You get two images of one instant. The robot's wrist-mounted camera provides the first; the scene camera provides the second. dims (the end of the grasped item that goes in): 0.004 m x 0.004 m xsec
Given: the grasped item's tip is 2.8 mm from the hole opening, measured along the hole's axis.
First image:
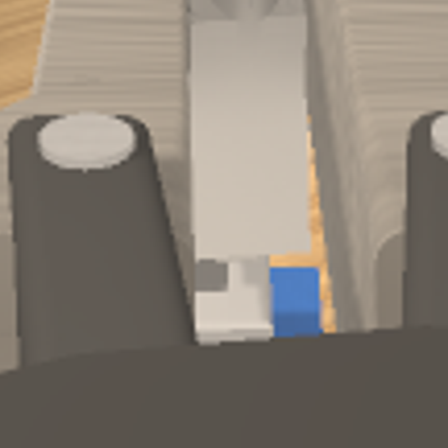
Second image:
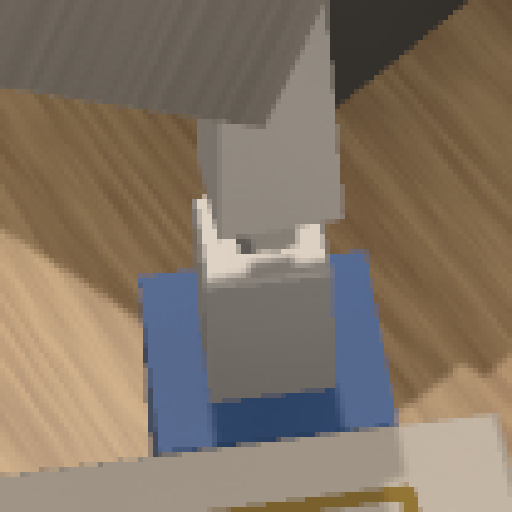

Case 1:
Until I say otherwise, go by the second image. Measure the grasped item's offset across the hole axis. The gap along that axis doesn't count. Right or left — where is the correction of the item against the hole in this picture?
Left

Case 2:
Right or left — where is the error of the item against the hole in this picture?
Right

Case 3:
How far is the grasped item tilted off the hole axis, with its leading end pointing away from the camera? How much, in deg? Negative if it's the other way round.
0

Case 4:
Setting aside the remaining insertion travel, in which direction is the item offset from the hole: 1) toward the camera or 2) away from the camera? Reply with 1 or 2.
1
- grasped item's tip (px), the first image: (237, 241)
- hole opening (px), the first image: (201, 269)
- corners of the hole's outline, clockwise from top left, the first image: (174, 247), (227, 247), (229, 291), (174, 291)
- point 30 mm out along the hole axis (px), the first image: (200, 21)
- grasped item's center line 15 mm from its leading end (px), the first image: (239, 122)
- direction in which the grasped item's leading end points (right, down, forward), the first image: [0.03, 0.74, 0.68]
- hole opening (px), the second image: (261, 233)
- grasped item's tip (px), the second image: (271, 233)
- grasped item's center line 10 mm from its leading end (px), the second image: (268, 148)
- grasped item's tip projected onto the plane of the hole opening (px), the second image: (272, 257)
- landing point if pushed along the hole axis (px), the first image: (237, 263)
